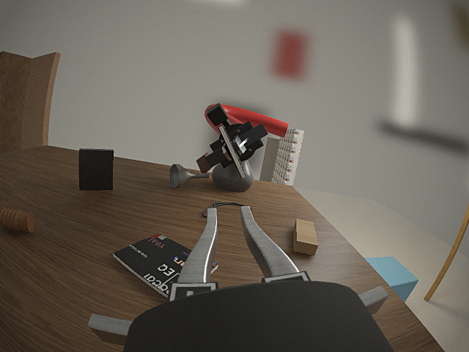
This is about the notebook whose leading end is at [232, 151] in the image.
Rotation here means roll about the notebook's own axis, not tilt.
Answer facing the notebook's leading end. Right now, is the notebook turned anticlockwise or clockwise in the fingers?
clockwise
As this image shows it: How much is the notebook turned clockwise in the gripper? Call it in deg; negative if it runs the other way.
6
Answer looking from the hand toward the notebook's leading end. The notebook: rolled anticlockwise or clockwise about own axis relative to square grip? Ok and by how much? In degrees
6° anticlockwise
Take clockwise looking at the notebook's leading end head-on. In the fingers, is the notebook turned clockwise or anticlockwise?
clockwise
